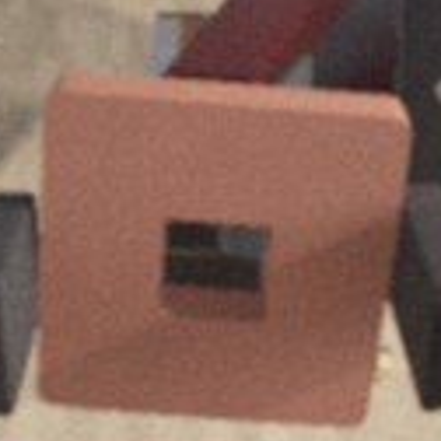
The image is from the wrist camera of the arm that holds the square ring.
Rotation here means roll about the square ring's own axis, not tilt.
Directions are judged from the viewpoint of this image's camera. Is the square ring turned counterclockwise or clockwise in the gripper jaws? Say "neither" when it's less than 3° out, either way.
Clockwise

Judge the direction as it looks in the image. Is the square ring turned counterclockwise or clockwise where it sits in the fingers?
Clockwise

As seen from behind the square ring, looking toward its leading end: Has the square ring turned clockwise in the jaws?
Yes
